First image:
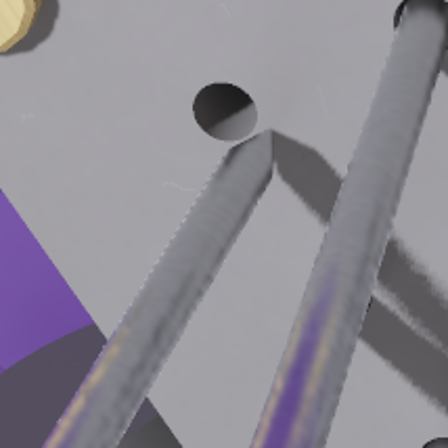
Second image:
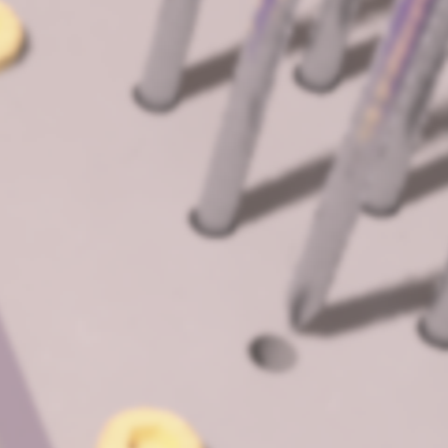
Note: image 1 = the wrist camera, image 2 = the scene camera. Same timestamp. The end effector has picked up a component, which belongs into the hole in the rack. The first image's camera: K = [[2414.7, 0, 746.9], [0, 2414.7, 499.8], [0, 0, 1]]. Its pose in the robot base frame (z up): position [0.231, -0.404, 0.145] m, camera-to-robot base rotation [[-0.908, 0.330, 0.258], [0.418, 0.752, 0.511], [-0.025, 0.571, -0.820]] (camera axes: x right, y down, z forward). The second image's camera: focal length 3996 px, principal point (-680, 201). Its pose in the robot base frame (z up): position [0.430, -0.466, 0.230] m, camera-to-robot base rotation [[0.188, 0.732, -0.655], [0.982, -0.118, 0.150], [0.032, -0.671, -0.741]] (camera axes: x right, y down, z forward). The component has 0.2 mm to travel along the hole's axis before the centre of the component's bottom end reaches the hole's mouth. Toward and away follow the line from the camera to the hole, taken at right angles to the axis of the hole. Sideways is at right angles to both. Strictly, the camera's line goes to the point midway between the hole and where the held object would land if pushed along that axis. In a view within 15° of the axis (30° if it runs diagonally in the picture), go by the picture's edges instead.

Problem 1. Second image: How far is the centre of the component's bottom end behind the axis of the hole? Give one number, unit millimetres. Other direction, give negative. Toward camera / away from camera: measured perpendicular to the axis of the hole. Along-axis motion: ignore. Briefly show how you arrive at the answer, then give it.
The second image: leading end at (291, 330), hole at (272, 353)
The first image: leading end at (268, 132), hole at (225, 112)
Let g be the gap along the axis, d the offset away from the second image's camera, and s the offset to the right in the second image
s ≈ 0.7 mm
In the second image it looks 1.8 mm out along the axis: 0.68 g + 0.74 d = 1.8
In the first image it looks 2.4 mm across the axis (right is positive): 0.94 d + 0.34 s = 2.4
Solving: g = 0.1 mm, d = 2.3 mm
Final answer: 2.3

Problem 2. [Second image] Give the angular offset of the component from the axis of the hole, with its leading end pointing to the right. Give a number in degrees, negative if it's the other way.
-2

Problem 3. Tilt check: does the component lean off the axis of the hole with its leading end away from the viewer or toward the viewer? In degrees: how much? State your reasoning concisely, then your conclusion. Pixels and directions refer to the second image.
If it were straight, the component would be seen about 43° from end-on
It's seen about 38° from end-on
Its rear end leans 43 - 38 = 5° toward the viewer, so its leading end points away from the viewer
Final answer: Away, 5°

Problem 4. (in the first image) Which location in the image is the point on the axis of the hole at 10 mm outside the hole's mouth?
(182, 205)

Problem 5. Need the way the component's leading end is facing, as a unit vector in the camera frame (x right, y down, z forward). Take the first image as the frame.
[0.12, -0.58, 0.80]

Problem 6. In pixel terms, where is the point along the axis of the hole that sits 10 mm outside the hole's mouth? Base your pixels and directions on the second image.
(305, 250)

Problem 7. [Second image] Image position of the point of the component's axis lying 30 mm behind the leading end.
(405, 38)

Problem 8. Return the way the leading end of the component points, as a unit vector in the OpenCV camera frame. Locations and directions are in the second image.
[-0.03, 0.60, 0.80]

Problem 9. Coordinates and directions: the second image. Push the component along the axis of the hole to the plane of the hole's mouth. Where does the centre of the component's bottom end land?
(291, 332)

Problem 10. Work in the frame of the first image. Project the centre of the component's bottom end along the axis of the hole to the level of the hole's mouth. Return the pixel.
(269, 130)
